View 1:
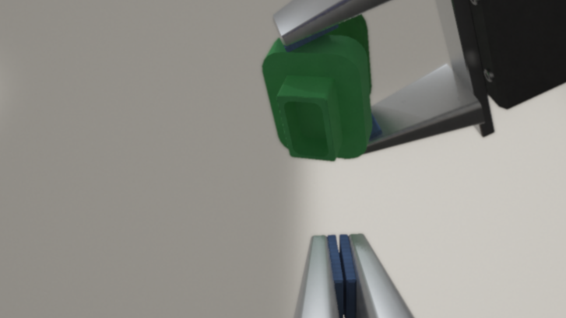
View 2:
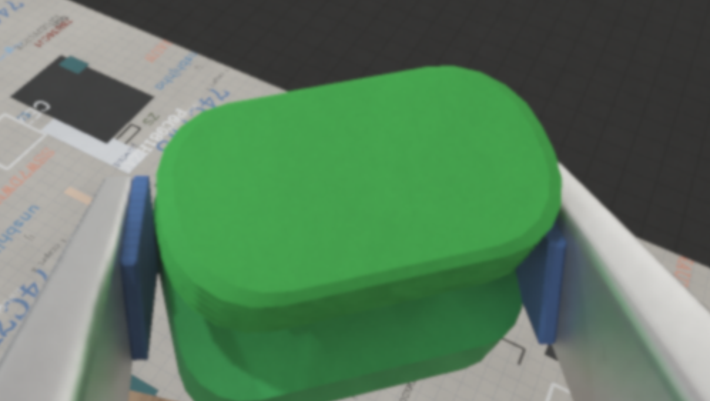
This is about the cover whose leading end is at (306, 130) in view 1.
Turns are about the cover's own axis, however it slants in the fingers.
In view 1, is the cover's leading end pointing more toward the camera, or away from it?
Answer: toward
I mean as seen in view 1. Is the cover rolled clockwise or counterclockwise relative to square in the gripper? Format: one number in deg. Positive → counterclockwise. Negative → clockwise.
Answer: -12
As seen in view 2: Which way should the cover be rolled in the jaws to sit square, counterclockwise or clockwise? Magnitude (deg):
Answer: clockwise, 12 degrees
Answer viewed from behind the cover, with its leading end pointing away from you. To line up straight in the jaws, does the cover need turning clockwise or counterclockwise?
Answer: clockwise
